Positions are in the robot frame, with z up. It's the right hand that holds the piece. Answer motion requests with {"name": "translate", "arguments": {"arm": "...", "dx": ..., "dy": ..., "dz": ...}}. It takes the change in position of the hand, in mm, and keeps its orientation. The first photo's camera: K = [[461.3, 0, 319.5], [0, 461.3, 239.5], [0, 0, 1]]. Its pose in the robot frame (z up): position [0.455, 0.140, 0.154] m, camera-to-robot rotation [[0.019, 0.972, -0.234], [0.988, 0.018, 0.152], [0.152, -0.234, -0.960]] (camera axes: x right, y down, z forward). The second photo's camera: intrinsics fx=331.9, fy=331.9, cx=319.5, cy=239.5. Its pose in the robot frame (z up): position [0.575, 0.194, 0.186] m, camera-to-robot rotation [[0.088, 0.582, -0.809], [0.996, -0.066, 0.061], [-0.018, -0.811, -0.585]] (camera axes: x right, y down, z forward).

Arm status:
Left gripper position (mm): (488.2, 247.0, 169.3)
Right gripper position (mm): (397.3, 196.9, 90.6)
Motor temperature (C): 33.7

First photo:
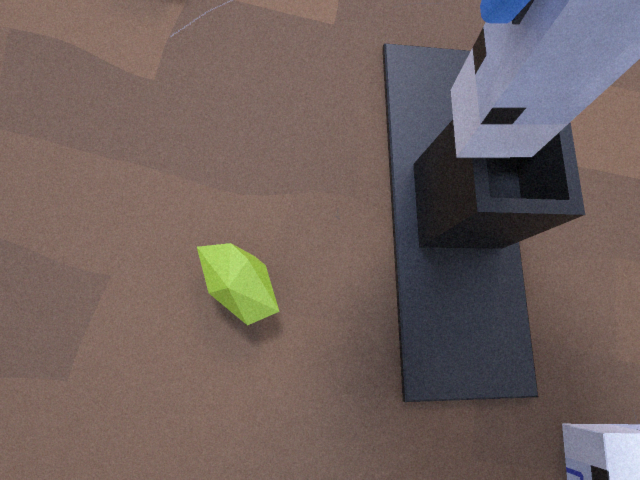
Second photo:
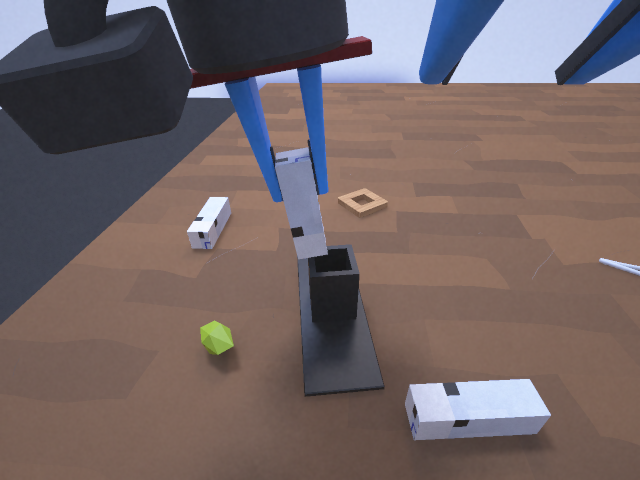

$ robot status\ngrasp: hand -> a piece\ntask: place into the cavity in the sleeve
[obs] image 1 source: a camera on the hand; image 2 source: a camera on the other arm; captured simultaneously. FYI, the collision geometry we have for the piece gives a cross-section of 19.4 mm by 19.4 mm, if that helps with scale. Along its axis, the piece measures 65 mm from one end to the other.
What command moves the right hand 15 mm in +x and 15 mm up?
{"name": "translate", "arguments": {"arm": "right", "dx": 15.0, "dy": 0.0, "dz": 15.0}}
